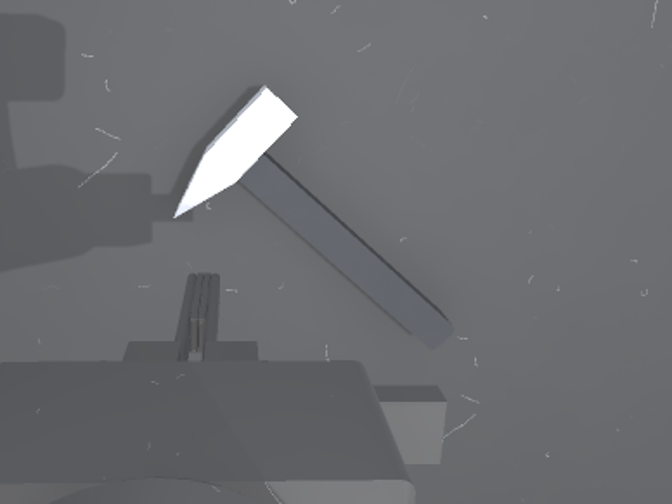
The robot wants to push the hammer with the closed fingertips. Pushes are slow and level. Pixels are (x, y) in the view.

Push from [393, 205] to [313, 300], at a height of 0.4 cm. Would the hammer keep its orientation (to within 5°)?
No
